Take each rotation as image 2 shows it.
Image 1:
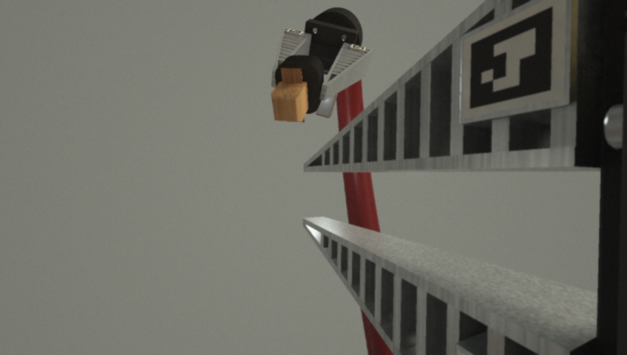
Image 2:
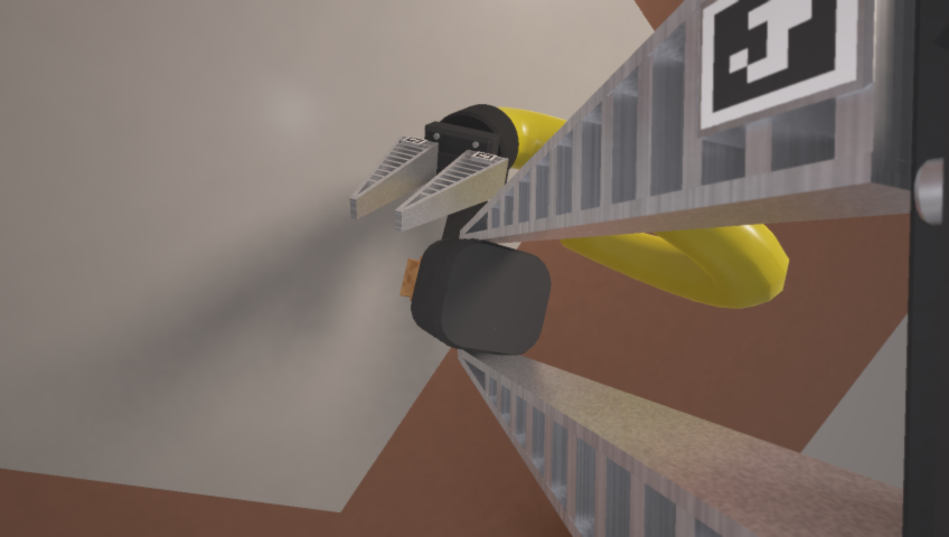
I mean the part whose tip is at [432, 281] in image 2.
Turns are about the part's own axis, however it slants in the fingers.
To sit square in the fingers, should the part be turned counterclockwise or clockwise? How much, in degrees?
12° counterclockwise
